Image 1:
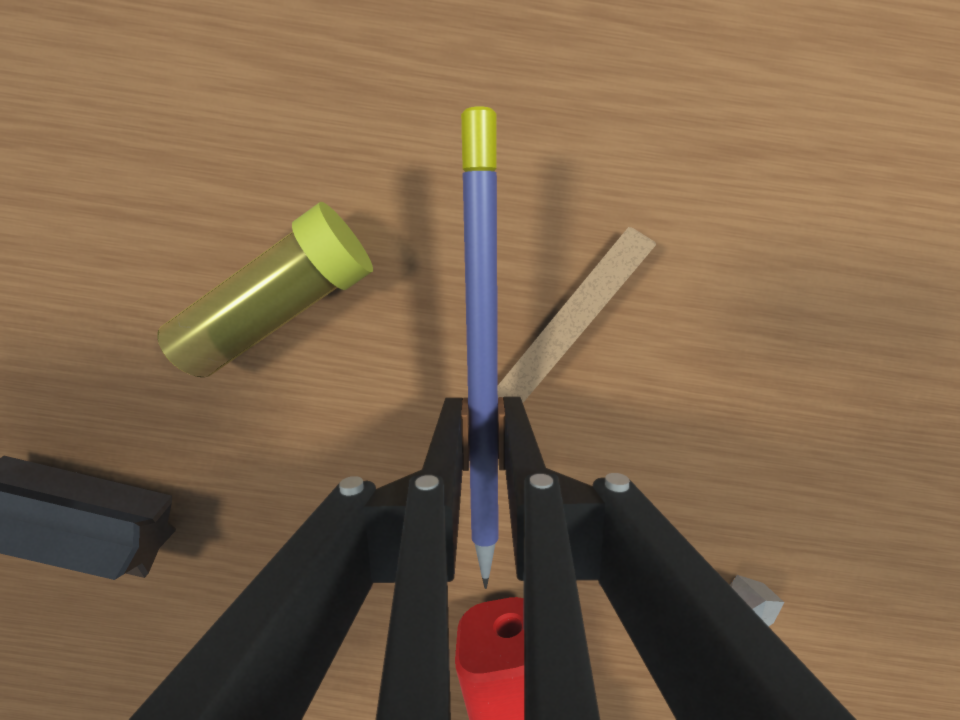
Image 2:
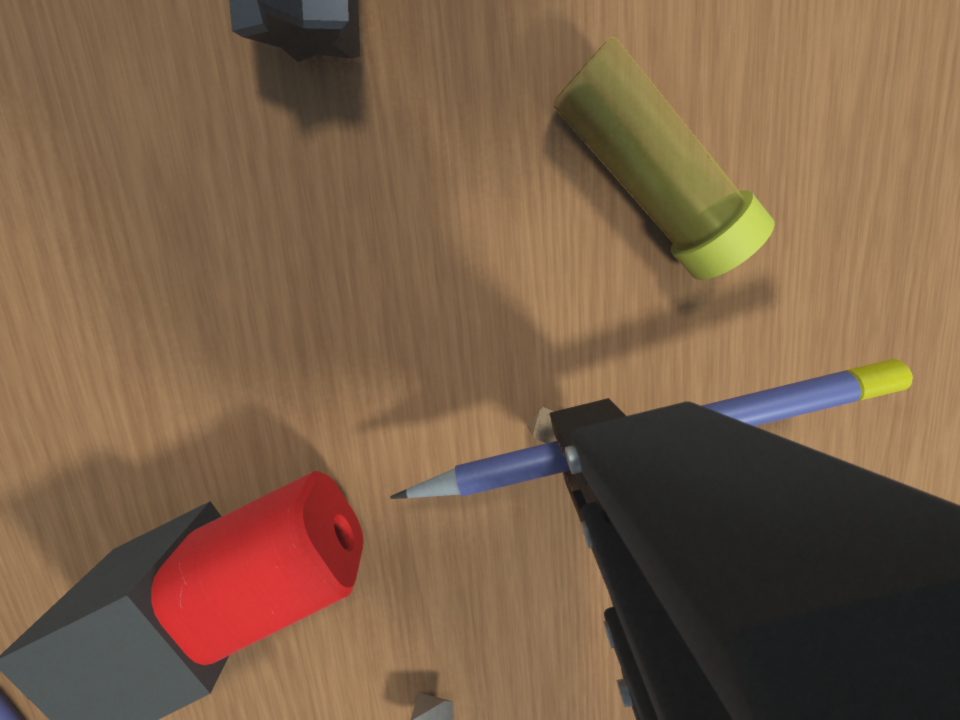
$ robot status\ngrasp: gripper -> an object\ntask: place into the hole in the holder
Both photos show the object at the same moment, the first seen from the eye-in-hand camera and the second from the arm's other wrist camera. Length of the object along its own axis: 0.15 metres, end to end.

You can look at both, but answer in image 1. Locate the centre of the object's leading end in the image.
(485, 587)

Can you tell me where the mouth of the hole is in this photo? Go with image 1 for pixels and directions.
(508, 625)

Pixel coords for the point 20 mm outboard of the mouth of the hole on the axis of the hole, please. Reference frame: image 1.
(497, 576)

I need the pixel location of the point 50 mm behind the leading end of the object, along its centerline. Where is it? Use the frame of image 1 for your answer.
(483, 459)

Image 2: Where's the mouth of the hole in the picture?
(344, 532)

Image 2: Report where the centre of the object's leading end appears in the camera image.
(390, 497)

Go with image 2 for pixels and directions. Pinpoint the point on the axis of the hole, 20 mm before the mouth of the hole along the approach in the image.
(403, 503)

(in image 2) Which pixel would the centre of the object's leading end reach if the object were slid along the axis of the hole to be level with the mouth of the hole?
(335, 525)

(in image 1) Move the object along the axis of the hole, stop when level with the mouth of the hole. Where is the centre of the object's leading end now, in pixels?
(496, 632)

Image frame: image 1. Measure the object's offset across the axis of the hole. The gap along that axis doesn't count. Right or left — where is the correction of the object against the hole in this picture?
Right

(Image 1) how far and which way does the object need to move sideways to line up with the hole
5 mm right

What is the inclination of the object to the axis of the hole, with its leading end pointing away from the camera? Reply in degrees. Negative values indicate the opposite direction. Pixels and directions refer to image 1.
6.9

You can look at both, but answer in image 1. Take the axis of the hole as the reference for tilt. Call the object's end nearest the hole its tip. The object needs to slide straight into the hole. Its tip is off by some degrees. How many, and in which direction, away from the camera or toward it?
6.9 degrees, away from the camera.

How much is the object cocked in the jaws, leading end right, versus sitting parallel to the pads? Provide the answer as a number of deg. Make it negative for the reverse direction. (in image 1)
0.0

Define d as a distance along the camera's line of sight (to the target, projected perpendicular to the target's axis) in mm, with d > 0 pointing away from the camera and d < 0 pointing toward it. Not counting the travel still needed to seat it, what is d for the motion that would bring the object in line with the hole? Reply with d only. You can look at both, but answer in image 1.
2

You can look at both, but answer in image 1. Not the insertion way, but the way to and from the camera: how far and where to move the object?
2 mm farther from the camera

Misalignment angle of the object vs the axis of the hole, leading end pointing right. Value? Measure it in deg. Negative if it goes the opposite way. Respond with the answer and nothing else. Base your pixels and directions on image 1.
-10.3

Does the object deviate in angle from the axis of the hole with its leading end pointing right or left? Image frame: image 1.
left

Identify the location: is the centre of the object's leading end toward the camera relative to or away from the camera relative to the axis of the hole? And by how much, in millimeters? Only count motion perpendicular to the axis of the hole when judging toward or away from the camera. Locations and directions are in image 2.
toward, 4 mm

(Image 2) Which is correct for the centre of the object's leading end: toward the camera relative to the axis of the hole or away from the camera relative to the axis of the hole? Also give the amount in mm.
toward, 4 mm
